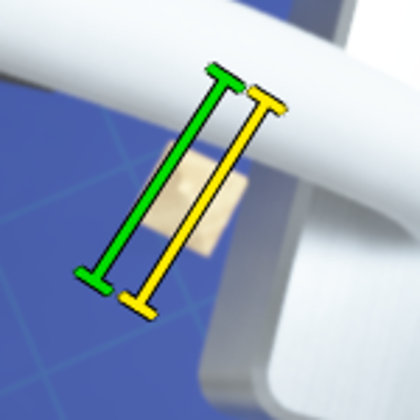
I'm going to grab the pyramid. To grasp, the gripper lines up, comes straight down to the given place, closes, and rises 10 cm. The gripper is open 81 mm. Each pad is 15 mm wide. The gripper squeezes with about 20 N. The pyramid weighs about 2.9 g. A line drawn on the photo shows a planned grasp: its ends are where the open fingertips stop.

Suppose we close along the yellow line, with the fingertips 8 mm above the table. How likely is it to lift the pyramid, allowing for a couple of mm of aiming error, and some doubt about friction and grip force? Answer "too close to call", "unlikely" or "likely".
unlikely
